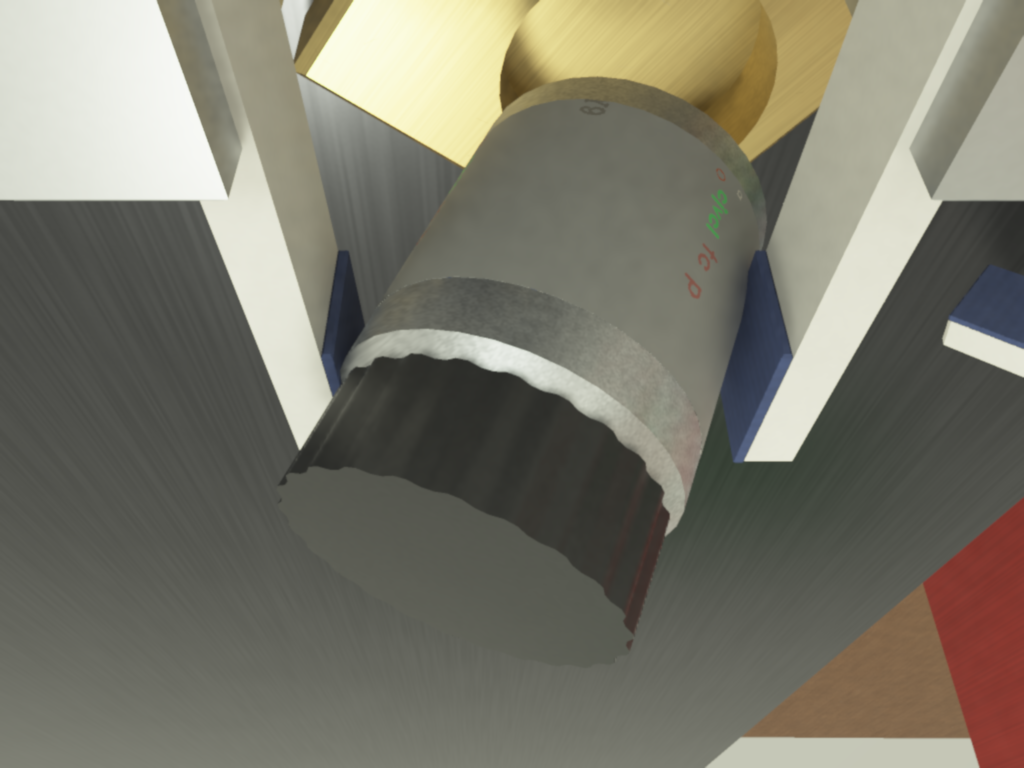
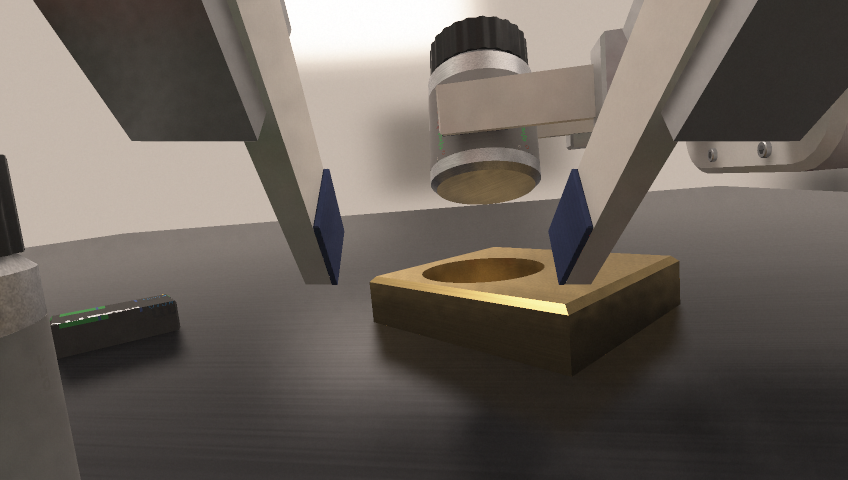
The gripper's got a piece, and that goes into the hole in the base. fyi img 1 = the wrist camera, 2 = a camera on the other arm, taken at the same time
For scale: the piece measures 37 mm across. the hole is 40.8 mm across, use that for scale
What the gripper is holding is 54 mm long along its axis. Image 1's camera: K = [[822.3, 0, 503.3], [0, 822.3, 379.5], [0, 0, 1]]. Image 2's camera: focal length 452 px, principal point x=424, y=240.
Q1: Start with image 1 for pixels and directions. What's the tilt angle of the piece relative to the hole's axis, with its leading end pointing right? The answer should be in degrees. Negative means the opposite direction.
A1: 21
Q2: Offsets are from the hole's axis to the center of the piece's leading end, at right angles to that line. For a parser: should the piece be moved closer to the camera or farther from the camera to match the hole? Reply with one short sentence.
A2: It should be moved farther from the camera.
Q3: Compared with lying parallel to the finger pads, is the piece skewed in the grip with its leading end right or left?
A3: Right
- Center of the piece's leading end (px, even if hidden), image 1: x=620, y=198
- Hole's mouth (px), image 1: x=635, y=90
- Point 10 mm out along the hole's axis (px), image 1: x=642, y=133
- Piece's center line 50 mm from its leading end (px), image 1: x=465, y=537
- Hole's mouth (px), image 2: x=482, y=268
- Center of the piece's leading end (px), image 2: x=485, y=188
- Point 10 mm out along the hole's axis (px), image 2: x=480, y=239
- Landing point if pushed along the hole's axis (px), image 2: x=491, y=265
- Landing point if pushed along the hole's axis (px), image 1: x=605, y=73
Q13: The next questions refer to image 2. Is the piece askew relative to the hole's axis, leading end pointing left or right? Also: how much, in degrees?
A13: Left, 1°
